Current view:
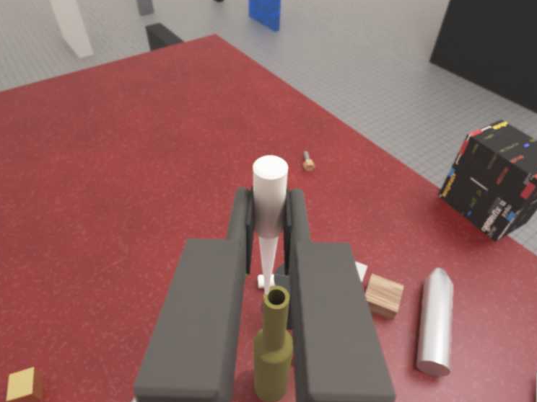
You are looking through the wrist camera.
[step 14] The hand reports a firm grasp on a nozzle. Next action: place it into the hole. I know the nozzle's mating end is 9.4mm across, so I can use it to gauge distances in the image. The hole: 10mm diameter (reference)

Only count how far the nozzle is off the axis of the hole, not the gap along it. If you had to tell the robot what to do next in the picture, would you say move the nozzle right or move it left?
I'd say move it right.
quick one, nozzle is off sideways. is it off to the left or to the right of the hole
to the left
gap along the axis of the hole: 7 mm
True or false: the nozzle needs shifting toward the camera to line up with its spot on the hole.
False
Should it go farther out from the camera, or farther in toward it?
Farther out from the camera, 2 mm.
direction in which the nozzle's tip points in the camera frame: [-0.01, 0.69, 0.72]
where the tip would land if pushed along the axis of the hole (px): (266, 299)
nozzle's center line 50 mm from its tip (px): (268, 235)
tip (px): (266, 293)
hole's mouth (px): (276, 297)
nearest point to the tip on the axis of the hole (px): (276, 290)
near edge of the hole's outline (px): (276, 305)
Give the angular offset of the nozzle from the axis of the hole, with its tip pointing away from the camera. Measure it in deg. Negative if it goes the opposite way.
0
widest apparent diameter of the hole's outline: 18 px
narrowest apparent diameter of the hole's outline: 16 px
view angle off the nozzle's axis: 30°
